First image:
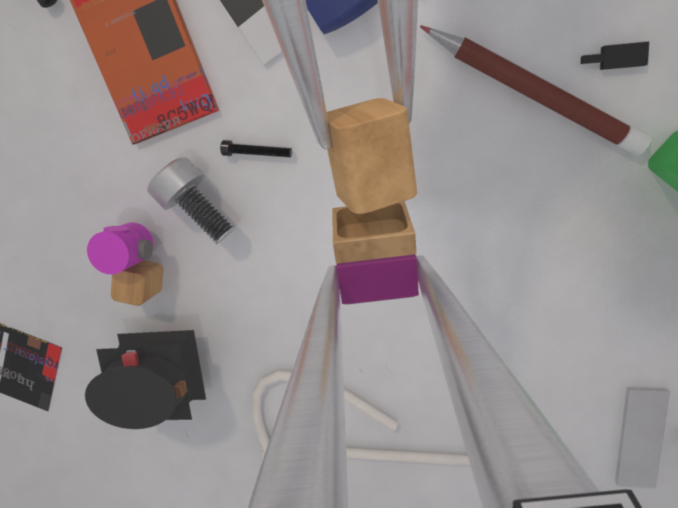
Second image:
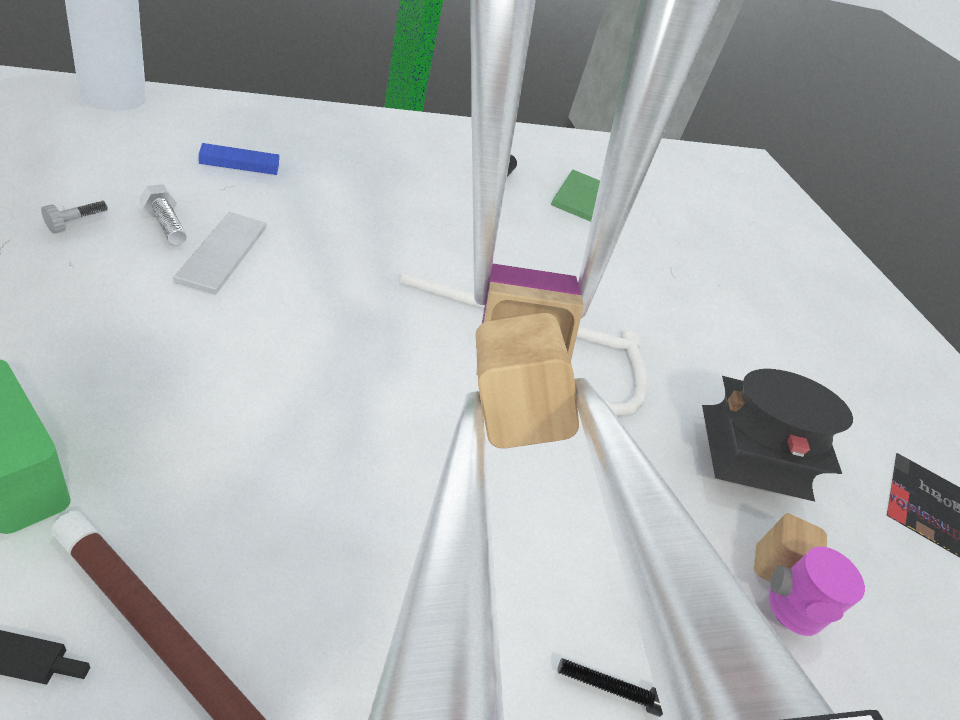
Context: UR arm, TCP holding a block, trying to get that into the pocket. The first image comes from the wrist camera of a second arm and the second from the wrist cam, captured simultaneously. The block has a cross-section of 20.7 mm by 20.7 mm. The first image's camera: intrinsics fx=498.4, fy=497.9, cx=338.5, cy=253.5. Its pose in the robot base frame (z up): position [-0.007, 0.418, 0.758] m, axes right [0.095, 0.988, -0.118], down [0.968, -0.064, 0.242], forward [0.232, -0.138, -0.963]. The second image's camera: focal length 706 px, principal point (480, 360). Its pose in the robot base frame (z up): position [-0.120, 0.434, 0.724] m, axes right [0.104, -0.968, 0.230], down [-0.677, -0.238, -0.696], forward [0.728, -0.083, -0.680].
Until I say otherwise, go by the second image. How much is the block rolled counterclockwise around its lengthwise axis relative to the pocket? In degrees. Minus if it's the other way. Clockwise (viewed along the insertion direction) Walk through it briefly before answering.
Across its leading end, its midline runs from (481, 359) to (559, 347)
Matched to the pocket, that would run from (481, 349) to (558, 358)
So it's rolled about 17° counterclockwise
Final answer: 17
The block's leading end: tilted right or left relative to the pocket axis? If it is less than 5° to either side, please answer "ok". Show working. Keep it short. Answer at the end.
Leading end at (520, 353)
20 mm back along its center line: (527, 393)
If it were straight, that would be at (522, 392)
The difference has a component of 5.3 px right
At about 4.44 px/mm, that's 5.3 / 4.44 = 1.2 mm
Its rear end leans asin(1.2 / 20) = 3° that way, so its leading end points left
Final answer: ok
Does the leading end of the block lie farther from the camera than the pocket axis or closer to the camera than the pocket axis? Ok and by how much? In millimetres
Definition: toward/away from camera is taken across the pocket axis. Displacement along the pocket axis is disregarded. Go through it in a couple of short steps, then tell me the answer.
The second image: leading end at (520, 353), pocket at (528, 341)
The first image: leading end at (375, 194), pocket at (370, 219)
Let g be the gap along the axis, d the offset away from the second image's camera, and s the offset to the right in the second image
s ≈ -2.3 mm
In the second image it looks 2.9 mm out along the axis: 0.42 g + 0.91 d + 0.01 s = 2.9
In the first image it looks 7.1 mm out along the axis: 0.89 g + 0.43 d - 0.11 s = 7.1
Solving: g = 7.9 mm, d = -0.4 mm
Final answer: 0.4 mm closer
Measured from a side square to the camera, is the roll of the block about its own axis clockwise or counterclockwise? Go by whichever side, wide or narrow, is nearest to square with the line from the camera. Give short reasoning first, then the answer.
Across its leading end, its midline runs from (481, 359) to (559, 347)
Square to the camera, that would run from (481, 360) to (559, 346)
So it's rolled about 2° clockwise
Final answer: Clockwise
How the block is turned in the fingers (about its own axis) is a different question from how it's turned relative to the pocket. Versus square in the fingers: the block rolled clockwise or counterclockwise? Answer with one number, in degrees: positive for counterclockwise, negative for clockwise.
1
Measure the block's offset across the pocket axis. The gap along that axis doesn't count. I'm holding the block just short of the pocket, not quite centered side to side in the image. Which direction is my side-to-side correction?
Rightward.
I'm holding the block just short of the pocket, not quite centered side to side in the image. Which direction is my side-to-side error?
Leftward.
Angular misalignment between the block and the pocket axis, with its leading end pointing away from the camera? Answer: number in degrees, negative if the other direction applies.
-1
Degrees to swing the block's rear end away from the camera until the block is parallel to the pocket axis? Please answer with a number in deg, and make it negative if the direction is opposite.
-1
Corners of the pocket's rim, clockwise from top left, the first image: (336, 208), (400, 200), (409, 230), (337, 239)
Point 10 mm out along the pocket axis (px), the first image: (367, 189)
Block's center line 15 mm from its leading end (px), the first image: (368, 147)
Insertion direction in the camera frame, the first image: [0.12, 0.86, 0.50]
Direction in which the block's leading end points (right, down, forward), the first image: [0.19, 0.85, 0.49]
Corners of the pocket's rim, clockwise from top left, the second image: (494, 297), (577, 310), (561, 383), (482, 371)
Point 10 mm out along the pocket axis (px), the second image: (529, 358)
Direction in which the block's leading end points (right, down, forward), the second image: [-0.03, -0.46, 0.89]
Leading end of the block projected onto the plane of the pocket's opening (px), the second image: (519, 340)
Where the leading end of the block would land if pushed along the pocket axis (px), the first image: (378, 218)
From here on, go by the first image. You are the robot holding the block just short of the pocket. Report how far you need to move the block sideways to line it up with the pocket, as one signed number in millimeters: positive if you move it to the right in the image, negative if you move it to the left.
-2.3 mm
